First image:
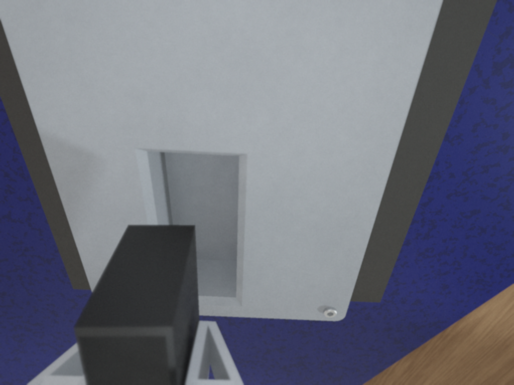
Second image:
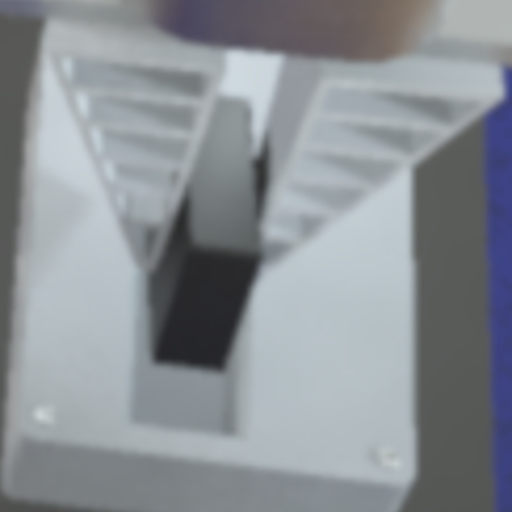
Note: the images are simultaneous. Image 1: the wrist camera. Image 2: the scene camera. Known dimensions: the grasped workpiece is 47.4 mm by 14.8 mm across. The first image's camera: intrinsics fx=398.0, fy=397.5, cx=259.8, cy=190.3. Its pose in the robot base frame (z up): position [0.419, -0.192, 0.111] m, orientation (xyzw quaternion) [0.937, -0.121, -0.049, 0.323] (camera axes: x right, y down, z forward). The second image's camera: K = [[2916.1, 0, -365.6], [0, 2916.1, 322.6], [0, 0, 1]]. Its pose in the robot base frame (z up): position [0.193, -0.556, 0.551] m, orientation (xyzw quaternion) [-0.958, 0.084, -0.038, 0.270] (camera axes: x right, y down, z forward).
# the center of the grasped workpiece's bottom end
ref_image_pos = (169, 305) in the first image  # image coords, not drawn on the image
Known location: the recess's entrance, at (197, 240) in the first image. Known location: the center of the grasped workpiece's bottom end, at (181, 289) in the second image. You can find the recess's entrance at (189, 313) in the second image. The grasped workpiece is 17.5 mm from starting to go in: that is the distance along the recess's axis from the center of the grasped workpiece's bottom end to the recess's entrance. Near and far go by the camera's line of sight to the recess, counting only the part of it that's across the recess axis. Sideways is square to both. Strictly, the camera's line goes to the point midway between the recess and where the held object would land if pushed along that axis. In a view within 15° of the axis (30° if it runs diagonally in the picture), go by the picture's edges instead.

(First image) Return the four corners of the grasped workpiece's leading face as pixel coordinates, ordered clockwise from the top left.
(133, 226), (191, 226), (199, 371), (151, 371)
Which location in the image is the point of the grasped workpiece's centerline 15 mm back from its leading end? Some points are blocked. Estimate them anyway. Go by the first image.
(158, 352)
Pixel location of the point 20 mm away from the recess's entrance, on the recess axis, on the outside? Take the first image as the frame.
(185, 300)
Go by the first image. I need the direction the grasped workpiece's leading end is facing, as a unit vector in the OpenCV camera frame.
[-0.04, -0.42, 0.91]
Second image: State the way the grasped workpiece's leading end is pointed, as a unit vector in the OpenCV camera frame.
[-0.10, 0.70, 0.71]
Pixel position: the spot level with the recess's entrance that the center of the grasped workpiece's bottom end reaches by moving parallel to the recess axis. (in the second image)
(165, 333)
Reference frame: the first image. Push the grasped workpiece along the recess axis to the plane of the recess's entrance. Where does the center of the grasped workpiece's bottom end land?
(181, 253)
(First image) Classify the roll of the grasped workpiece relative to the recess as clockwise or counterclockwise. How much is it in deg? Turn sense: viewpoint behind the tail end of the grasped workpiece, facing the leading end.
1° counterclockwise
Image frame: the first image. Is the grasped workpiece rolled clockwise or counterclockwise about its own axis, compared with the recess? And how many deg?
1° counterclockwise
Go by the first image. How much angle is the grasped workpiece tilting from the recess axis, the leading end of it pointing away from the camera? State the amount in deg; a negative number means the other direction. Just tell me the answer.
14
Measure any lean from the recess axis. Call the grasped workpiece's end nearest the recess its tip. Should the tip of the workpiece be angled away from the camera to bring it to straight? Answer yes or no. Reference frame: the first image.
no
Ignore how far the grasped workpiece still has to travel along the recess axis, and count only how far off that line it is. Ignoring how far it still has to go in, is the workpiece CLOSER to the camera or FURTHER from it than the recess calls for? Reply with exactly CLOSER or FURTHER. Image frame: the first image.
FURTHER
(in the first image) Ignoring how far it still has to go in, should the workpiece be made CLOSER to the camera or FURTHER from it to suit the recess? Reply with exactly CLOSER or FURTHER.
CLOSER
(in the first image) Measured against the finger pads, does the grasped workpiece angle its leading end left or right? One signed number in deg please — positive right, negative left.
-2
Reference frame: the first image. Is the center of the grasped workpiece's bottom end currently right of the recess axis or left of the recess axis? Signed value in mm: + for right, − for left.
-4
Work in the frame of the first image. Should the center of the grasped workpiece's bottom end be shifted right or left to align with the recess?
right
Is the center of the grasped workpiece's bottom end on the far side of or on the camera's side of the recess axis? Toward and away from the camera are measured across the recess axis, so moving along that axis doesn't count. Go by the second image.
camera's side
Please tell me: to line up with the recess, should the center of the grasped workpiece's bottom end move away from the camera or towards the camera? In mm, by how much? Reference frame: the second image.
7 mm away
